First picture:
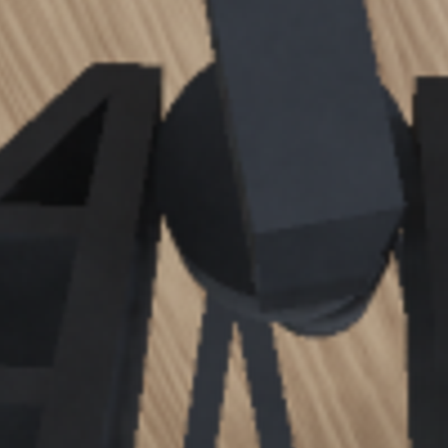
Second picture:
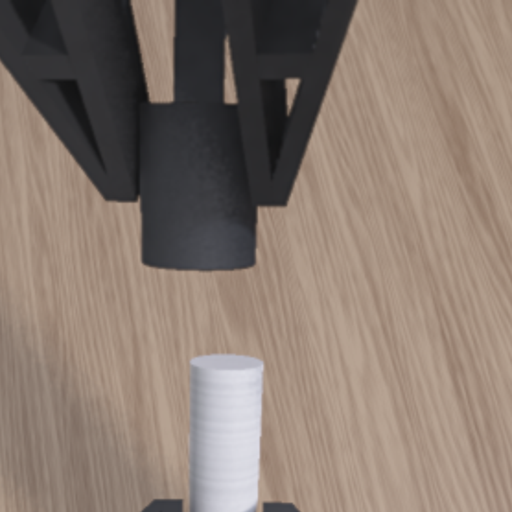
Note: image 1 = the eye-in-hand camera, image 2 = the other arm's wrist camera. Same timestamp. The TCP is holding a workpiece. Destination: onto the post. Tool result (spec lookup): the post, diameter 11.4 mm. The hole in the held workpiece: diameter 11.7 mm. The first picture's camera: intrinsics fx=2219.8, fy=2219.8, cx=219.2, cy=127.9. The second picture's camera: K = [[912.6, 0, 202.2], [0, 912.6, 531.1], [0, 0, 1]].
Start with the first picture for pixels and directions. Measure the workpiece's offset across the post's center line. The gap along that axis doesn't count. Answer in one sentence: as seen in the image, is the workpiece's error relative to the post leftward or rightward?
Its error is leftward.

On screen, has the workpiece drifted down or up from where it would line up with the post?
Down
